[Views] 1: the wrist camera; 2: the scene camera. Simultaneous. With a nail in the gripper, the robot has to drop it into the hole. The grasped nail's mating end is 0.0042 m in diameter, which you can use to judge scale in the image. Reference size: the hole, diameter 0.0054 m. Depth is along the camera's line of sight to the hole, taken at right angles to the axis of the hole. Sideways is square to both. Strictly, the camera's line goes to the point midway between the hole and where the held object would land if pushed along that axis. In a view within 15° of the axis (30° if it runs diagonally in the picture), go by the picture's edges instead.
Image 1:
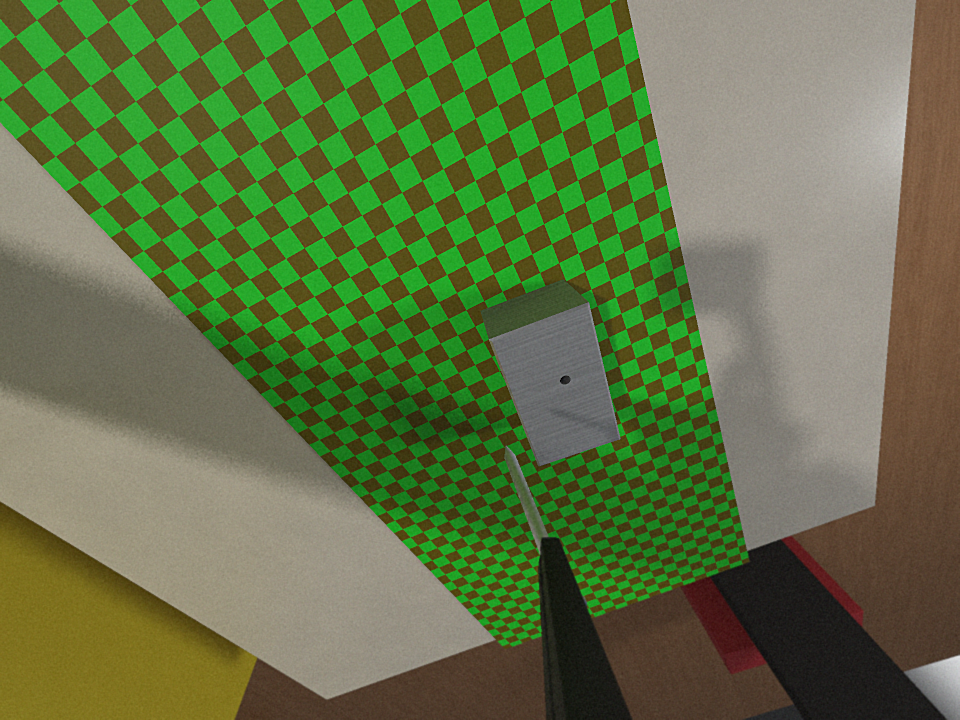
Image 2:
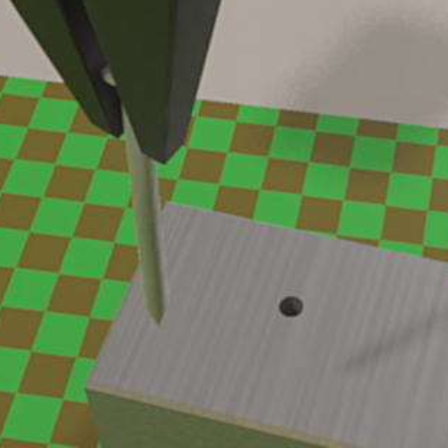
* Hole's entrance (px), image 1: [565, 380]
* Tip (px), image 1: [505, 446]
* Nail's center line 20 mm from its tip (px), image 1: [520, 484]
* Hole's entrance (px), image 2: [291, 306]
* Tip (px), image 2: [159, 324]
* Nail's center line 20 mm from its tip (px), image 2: [151, 249]
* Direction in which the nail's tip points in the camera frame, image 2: [-0.05, 0.72, 0.69]
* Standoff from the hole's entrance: 44.9 mm
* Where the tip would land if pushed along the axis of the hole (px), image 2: [181, 443]
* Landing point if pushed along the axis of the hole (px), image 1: [491, 385]
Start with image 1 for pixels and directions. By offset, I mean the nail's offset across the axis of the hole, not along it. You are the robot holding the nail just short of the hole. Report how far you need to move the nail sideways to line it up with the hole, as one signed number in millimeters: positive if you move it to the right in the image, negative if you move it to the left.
+35.4 mm
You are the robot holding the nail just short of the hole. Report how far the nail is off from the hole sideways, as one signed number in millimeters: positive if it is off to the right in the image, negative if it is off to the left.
-35.4 mm
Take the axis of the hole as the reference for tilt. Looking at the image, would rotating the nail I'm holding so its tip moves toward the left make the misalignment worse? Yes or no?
Yes
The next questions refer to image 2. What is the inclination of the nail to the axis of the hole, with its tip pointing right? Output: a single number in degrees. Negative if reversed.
-2
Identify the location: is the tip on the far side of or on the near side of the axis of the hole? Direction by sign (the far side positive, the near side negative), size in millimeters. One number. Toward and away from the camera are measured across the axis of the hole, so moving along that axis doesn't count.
-28.2
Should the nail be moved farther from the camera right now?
Yes
